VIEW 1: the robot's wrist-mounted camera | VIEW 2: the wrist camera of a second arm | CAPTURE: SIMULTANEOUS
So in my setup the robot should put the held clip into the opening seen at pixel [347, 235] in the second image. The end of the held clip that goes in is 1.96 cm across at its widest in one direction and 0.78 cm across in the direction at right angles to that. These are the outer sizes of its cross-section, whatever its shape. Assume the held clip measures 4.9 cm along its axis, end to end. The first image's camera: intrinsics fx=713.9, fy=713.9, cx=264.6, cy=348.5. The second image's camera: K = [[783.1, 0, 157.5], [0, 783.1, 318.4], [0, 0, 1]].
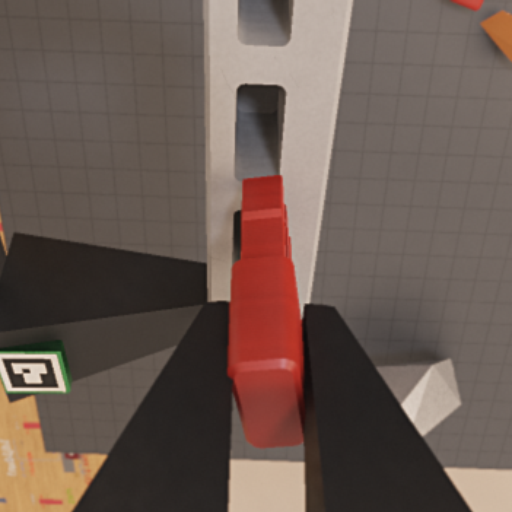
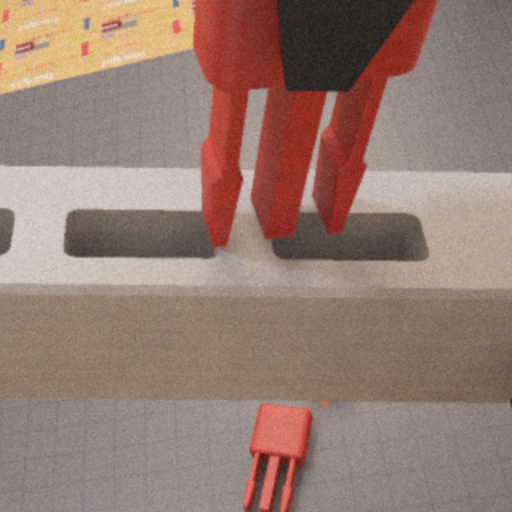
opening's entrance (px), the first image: (253, 248)
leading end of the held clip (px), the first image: (267, 212)
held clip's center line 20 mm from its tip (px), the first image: (268, 282)
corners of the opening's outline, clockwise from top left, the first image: (233, 209), (276, 211), (270, 283), (231, 282)
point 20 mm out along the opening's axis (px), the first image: (252, 317)
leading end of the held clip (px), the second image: (270, 219)
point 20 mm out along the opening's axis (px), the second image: (385, 113)
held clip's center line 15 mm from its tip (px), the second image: (288, 130)
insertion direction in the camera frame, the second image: [-0.02, 0.61, 0.79]
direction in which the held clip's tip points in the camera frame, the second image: [-0.03, 0.61, 0.79]
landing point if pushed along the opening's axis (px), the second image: (270, 220)
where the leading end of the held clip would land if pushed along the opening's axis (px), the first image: (267, 211)
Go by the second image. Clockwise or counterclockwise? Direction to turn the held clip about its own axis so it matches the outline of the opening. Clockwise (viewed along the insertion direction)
clockwise
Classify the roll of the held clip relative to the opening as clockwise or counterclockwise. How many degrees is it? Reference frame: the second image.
10 deg counterclockwise
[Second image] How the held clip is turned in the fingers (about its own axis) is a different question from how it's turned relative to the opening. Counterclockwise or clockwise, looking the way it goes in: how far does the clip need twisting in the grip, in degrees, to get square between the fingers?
clockwise, 10 degrees
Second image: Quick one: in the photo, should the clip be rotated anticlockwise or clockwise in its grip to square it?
It should be rotated clockwise in its grip.
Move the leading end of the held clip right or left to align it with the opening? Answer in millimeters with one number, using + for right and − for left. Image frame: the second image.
10.4
